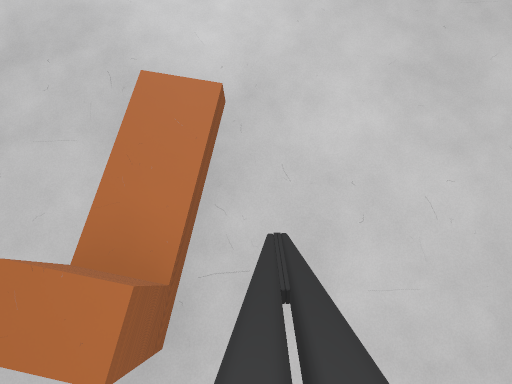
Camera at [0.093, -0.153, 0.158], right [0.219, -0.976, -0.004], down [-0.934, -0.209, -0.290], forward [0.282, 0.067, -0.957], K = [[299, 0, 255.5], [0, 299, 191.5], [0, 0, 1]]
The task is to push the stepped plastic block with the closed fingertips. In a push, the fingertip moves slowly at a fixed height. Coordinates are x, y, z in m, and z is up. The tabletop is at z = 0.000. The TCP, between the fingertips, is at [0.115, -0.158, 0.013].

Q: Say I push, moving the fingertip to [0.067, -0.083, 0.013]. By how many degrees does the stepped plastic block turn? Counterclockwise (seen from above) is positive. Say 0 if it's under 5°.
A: -27
